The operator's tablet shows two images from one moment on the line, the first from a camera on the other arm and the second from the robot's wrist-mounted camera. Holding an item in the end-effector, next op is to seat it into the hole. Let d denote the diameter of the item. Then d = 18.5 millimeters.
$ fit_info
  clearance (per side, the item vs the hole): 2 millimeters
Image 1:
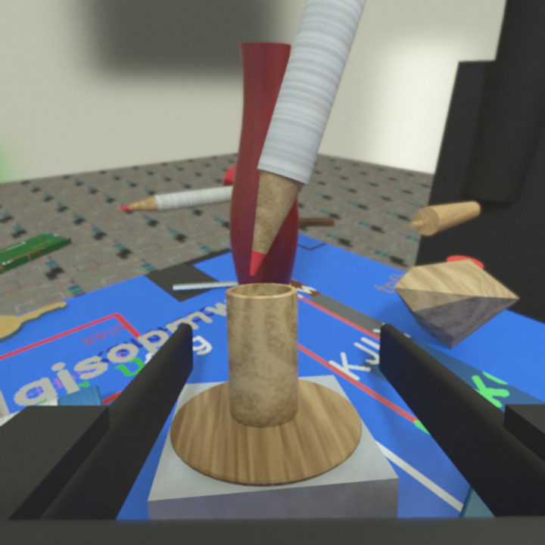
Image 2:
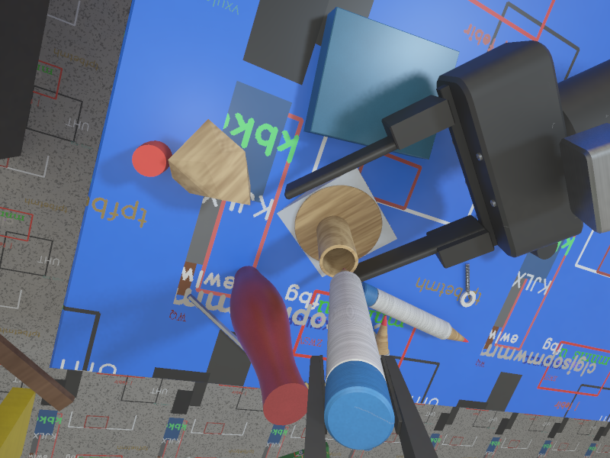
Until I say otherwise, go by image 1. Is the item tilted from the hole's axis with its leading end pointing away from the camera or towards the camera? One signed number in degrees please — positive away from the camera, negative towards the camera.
+3.6

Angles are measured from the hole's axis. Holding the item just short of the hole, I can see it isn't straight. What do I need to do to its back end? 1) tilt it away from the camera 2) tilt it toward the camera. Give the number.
1

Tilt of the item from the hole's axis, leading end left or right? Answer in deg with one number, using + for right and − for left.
-18.1

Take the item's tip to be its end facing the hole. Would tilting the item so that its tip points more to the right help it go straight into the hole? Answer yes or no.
yes

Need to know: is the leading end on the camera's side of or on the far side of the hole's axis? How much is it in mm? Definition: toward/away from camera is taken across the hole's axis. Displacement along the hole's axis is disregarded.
Camera's side, 1.7 mm

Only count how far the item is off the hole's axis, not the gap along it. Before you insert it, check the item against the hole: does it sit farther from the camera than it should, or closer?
Closer

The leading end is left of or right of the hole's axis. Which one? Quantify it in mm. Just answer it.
Left, 3.4 mm

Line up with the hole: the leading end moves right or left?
Right
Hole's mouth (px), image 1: [261, 289]
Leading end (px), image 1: [252, 274]
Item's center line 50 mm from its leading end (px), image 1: [293, 138]
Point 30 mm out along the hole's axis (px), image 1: [259, 208]
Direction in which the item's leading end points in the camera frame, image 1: [-0.30, 0.94, 0.19]
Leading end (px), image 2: [344, 269]
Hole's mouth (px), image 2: [338, 262]
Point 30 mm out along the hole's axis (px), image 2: [343, 288]
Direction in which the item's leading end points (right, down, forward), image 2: [0.10, -0.14, 0.99]
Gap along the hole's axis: 5.9 mm
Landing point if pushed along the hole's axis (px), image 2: [343, 264]
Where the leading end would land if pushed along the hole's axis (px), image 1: [252, 290]

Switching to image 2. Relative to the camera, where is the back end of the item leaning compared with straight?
Toward the camera
